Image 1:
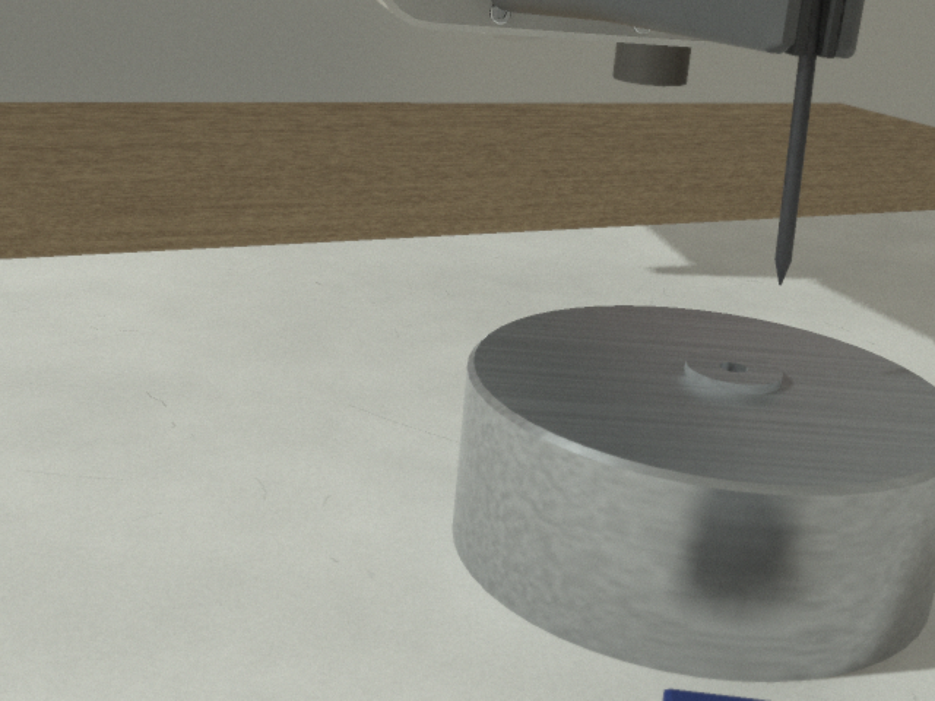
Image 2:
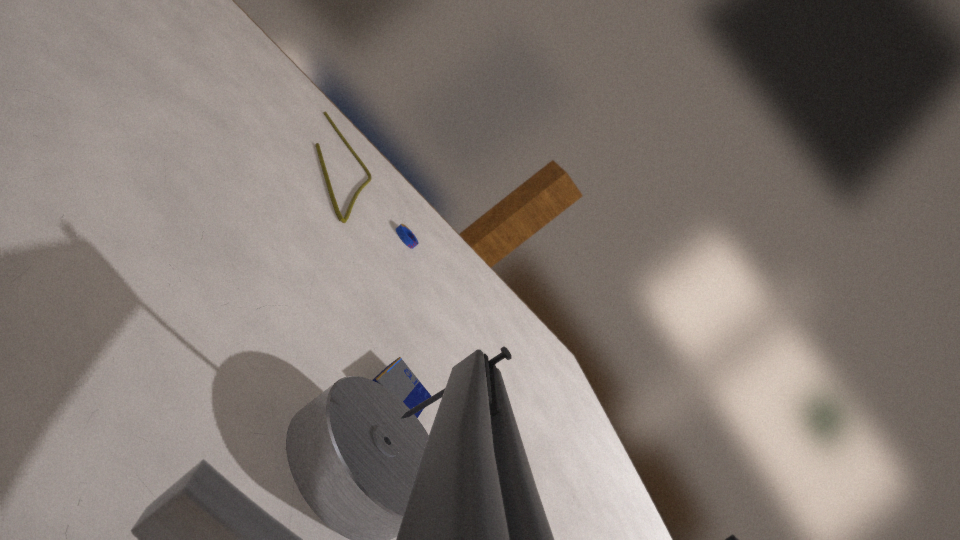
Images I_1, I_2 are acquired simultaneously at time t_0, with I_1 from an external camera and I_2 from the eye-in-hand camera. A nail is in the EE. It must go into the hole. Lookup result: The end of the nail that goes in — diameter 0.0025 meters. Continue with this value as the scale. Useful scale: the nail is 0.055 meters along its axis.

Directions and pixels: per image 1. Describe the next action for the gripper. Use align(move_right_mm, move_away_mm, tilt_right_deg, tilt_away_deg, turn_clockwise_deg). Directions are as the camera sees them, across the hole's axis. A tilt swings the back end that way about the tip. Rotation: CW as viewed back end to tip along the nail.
align(-4.6, -2.0, 3, -5, 0)
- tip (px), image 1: (780, 285)
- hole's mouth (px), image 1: (734, 367)
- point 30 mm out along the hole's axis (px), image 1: (766, 170)
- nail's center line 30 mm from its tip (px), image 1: (805, 78)
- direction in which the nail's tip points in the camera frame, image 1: [-0.06, 0.97, 0.24]
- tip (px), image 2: (401, 418)
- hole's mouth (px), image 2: (387, 440)
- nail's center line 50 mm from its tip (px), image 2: (497, 358)
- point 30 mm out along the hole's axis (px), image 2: (439, 405)
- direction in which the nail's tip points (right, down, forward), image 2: [-0.78, 0.57, 0.27]
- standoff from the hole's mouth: 13.1 mm
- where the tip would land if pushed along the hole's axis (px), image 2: (379, 433)
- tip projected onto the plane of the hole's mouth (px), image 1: (765, 368)
